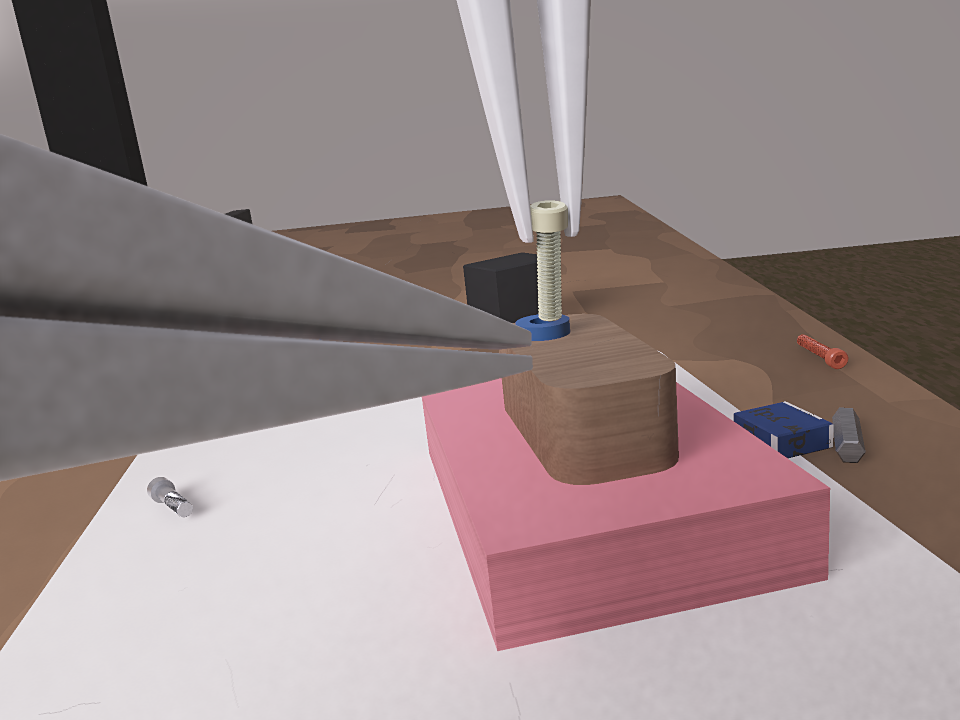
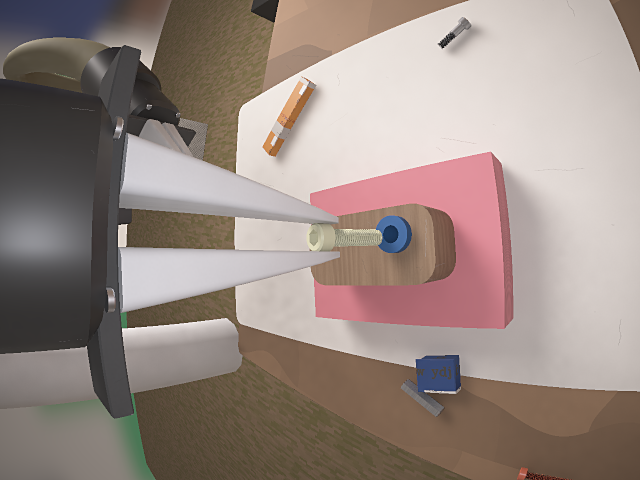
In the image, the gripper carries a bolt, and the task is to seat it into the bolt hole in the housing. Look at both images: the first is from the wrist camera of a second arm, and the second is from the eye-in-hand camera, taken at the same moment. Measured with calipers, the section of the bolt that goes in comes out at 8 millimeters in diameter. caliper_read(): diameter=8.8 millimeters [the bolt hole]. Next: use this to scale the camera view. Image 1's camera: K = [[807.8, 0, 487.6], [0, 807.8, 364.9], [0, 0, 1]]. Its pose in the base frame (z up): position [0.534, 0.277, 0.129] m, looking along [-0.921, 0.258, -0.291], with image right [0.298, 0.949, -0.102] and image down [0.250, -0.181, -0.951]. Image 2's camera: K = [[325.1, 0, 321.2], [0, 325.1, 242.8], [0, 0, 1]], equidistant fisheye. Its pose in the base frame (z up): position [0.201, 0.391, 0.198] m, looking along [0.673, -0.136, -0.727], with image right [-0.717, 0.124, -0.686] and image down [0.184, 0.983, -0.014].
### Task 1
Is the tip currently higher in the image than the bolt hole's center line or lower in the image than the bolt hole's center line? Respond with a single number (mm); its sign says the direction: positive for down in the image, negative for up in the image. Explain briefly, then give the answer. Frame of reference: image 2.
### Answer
Tip at (377, 237), bolt hole at (390, 234)
Gap along the axis ≈ 2.5 mm
Pushed straight in, it lands at (379, 237)
Its miss has a component of 4.2 px down in the image
Scale that way ≈ 2.03 px/mm
Offset = 4.2 / 2.03 = 2.1 mm
Final answer: 2.1
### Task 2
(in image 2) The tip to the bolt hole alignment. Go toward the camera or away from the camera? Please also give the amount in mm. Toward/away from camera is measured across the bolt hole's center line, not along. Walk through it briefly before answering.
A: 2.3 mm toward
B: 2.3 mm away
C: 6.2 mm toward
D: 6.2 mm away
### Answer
Image 2: tip at (377, 237), bolt hole at (390, 234)
Image 1: tip at (550, 316), bolt hole at (542, 320)
Let g be the gap along the axis, d the offset away from image 2's camera, and s the offset downward in image 2
s ≈ 2.1 mm
In image 2 it looks 6.6 mm out along the axis: 0.52 g + 0.85 d - 0.01 s = 6.6
In image 1 it looks 1.0 mm out along the axis: 0.97 g - 0.24 d + 0.02 s = 1.0
Solving: g = 2.5 mm, d = 6.2 mm
Final answer: C
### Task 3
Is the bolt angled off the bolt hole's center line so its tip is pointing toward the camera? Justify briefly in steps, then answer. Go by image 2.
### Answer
If it were straight, the bolt would be seen about 34° from end-on
It's seen about 44° from end-on
Its back end leans 44 - 34 = 10° away from the camera, so its tip points toward the camera
Final answer: Yes
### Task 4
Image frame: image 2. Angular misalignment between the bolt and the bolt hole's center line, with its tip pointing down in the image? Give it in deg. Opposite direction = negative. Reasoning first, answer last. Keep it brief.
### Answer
Tip at (377, 237)
30 mm back along its center line: (328, 237)
If it were straight, that would be at (337, 235)
The difference has a component of 2.6 px down in the image
At about 2.34 px/mm, that's 2.6 / 2.34 = 1.1 mm
Its back end leans asin(1.1 / 30) = 2° that way, so its tip points up in the image
Final answer: -2
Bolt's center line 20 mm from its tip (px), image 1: (548, 260)
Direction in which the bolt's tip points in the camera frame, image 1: [0.05, 0.89, 0.45]
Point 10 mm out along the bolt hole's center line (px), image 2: (379, 233)
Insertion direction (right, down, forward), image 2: [0.69, 0.01, 0.73]
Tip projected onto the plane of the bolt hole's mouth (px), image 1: (550, 324)
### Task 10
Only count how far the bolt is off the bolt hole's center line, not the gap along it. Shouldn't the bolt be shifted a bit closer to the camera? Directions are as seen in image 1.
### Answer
No
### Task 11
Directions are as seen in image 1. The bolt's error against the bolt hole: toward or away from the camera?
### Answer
Toward
